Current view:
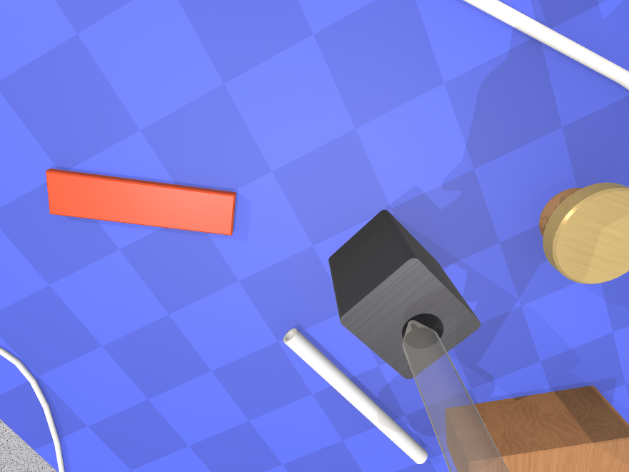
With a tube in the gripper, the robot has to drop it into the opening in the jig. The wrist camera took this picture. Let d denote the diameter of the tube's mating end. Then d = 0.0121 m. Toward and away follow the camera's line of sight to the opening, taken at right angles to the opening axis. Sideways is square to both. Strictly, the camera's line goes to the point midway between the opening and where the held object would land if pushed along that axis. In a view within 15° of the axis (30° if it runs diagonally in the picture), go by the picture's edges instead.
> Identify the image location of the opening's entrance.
(422, 331)
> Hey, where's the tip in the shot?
(412, 323)
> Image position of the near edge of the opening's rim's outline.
(415, 315)
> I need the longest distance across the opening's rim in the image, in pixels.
43 px
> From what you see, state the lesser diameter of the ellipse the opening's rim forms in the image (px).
34 px
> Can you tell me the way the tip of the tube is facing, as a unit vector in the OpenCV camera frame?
[-0.05, -0.42, 0.91]
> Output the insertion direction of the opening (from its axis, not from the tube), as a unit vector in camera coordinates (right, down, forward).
[-0.05, -0.41, 0.91]
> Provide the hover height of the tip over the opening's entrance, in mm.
1 mm
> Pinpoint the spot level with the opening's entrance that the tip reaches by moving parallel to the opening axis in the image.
(411, 321)
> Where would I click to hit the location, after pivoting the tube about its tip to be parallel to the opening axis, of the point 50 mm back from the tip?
(464, 439)
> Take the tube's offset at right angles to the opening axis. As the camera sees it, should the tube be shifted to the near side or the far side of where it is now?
the far side
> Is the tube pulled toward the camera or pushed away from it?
pulled
